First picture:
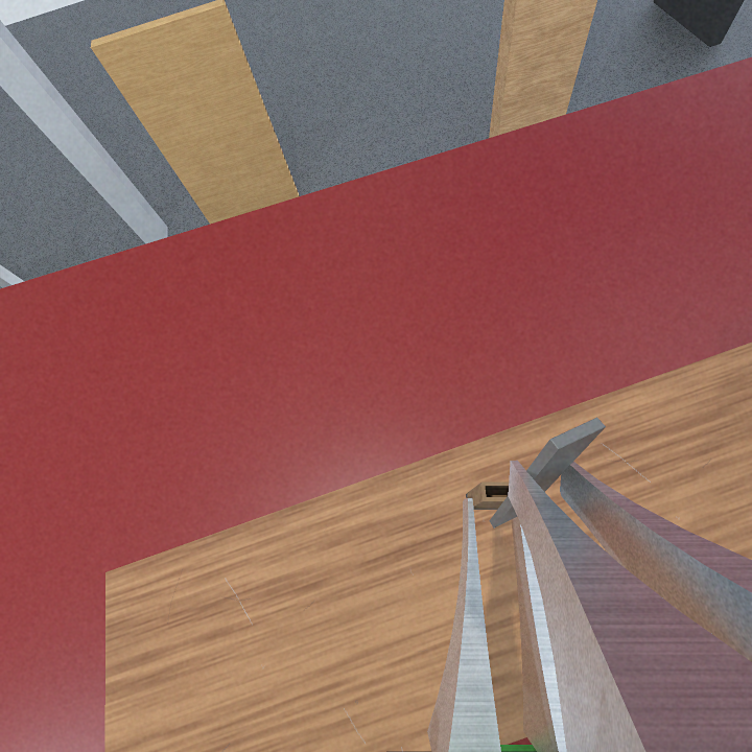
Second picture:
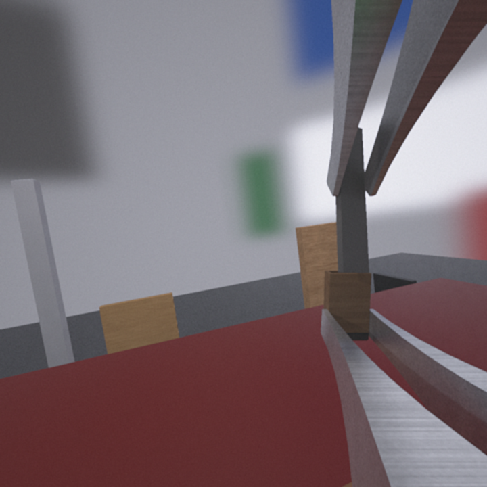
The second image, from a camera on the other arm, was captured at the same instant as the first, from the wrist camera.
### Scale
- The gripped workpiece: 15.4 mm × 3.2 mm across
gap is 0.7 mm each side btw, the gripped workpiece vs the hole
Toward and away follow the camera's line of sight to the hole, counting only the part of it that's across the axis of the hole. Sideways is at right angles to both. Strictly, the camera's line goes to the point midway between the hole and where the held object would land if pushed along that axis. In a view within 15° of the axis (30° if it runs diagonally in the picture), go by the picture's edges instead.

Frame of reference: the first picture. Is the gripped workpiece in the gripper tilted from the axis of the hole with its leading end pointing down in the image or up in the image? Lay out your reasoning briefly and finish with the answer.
Leading end at (507, 516)
50 mm back along its center line: (552, 463)
If it were straight, that would be at (559, 499)
The difference has a component of 36.4 px up in the image
At about 3.82 px/mm, that's 36.4 / 3.82 = 9.5 mm
Its back end leans asin(9.5 / 50) = 11° that way, so its leading end points down in the image
Final answer: Down
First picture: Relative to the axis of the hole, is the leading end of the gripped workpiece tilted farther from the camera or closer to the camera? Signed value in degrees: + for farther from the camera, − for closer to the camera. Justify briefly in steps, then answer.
Leading end at (507, 516)
50 mm back along its center line: (552, 463)
If it were straight, that would be at (559, 499)
The difference has a component of 13.4 px farther from the camera
At about 3.3 px/mm, that's 13.4 / 3.3 = 4.1 mm
Its back end leans asin(4.1 / 50) = 5° that way, so its leading end points closer to the camera
Final answer: -5
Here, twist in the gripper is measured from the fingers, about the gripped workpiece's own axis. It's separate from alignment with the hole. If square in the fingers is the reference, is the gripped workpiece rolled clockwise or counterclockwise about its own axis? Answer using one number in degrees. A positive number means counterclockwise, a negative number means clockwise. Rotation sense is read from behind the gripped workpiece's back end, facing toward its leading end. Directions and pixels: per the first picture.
24
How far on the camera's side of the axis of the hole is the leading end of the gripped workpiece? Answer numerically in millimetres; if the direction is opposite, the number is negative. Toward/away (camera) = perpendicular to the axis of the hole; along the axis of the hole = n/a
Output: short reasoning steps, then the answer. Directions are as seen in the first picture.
The first picture: leading end at (507, 516), hole at (506, 491)
The second picture: leading end at (353, 272), hole at (347, 271)
Let g be the gap along the axis, d the offset away from the first picture's camera, and s the offset downward in the first picture
s ≈ 8.7 mm
In the first picture it looks -4.5 mm out along the axis: 0.32 g + 0.94 d - 0.07 s = -4.5
In the second picture it looks -0.2 mm out along the axis: 0.98 g + 0.13 d - 0.14 s = -0.2
Solving: g = 1.7 mm, d = -4.7 mm
Final answer: 4.7
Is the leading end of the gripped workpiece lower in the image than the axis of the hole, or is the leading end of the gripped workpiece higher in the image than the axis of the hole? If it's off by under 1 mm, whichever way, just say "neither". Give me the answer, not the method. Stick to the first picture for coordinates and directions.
Lower
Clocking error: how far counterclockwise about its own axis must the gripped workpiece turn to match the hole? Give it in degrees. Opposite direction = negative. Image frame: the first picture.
-24
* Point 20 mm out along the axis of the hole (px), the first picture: (521, 483)
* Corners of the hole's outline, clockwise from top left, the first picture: (484, 485), (525, 485), (527, 497), (486, 497)
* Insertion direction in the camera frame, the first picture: [0.01, 0.41, 0.91]
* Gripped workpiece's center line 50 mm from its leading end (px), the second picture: (349, 164)
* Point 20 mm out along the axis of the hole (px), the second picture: (349, 230)
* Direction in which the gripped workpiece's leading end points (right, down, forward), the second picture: [-0.01, 0.99, -0.11]
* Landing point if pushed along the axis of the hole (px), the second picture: (353, 276)
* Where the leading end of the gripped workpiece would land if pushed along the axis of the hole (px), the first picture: (506, 516)
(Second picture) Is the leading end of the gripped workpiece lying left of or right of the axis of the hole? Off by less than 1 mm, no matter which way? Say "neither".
Right
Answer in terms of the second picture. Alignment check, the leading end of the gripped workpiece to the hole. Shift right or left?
Left
